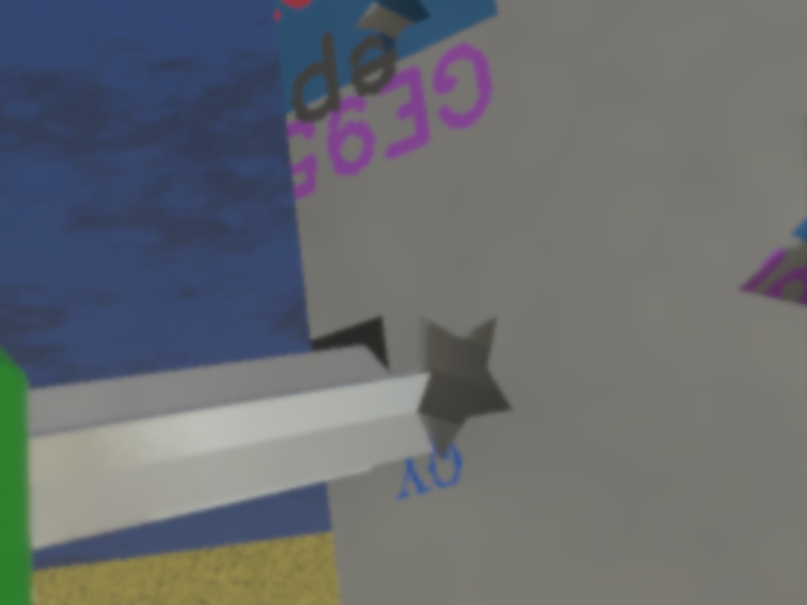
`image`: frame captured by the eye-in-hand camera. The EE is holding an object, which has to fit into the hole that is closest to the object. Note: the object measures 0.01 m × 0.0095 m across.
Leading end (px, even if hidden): [387, 408]
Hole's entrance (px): [449, 379]
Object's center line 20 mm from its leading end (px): [248, 434]
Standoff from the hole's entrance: 3 mm
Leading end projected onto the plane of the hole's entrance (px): [414, 416]

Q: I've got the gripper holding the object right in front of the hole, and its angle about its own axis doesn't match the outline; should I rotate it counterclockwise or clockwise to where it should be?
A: Rotate it 17° counterclockwise.

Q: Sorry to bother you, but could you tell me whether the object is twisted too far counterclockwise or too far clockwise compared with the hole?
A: Clockwise

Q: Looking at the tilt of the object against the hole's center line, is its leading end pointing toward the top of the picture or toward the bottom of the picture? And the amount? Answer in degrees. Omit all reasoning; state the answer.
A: 13° up

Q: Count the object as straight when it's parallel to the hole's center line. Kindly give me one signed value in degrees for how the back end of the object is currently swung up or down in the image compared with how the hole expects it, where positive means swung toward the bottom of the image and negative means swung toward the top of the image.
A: +13°

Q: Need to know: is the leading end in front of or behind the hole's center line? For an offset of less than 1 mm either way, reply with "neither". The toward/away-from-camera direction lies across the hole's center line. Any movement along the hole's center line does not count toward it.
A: Behind

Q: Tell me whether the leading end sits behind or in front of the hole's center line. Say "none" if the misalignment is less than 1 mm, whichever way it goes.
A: Behind

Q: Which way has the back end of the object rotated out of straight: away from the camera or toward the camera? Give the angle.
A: Toward the camera, 13°

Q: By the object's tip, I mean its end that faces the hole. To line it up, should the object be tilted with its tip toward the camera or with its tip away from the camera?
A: Tilt it 13° with its tip toward the camera.
